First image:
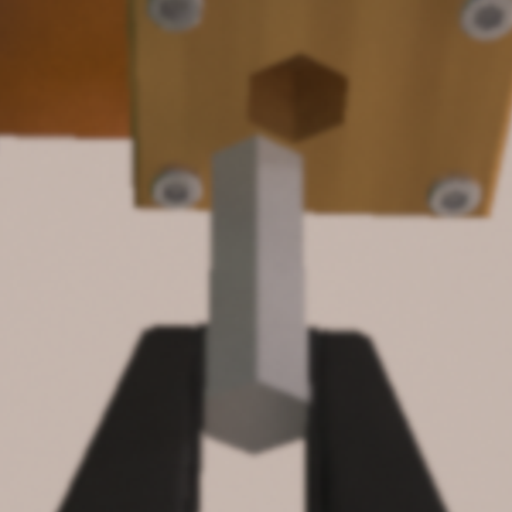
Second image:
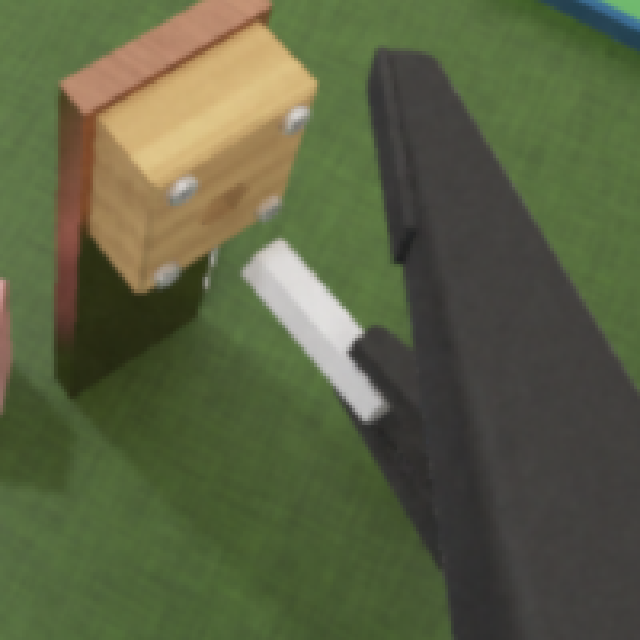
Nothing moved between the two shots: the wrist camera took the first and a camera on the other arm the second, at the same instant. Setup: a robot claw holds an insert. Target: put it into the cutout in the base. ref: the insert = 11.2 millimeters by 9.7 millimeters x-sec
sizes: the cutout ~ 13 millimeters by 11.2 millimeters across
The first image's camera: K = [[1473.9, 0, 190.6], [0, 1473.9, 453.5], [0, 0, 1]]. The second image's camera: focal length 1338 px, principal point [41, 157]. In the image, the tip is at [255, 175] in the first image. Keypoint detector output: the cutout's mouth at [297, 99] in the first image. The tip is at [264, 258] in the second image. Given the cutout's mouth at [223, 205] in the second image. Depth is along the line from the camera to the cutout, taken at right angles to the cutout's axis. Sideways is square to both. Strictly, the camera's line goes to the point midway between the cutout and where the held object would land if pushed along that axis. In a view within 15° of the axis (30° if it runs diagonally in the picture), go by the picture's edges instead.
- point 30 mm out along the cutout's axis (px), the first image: [299, 285]
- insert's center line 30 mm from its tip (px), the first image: [255, 378]
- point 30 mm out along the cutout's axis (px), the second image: [326, 325]
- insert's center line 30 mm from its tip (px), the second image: [368, 381]
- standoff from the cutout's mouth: 12 mm
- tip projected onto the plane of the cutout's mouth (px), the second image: [226, 213]
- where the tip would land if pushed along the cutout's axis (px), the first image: [256, 107]
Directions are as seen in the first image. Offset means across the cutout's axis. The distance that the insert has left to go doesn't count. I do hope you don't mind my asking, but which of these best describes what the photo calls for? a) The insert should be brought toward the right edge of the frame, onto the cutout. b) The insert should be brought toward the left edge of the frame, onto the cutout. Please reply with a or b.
a
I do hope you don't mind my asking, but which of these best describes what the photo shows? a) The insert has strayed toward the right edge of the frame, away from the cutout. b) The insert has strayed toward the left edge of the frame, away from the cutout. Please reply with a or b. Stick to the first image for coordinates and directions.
b
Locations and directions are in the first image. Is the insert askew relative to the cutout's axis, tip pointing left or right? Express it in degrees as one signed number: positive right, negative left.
-1
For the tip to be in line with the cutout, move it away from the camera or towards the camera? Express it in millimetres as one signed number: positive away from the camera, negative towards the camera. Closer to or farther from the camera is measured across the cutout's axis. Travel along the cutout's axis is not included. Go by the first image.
-1
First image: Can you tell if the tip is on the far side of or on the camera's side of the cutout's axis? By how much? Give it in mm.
far side, 1 mm
